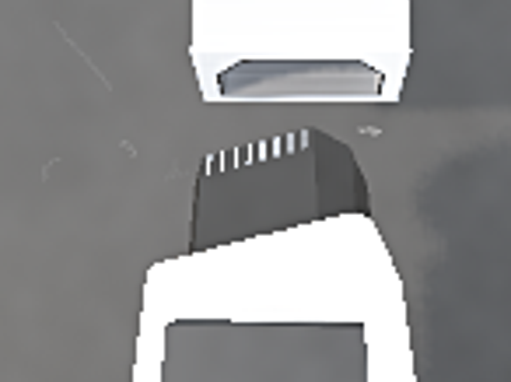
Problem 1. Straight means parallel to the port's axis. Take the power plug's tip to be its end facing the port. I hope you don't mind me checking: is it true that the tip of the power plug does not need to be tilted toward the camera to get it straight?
No
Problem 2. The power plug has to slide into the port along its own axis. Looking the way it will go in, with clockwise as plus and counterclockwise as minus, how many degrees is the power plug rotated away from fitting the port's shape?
-19°
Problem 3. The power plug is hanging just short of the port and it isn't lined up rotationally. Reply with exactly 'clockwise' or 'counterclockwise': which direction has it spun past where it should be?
counterclockwise
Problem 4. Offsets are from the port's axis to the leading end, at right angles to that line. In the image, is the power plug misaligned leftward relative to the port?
Yes
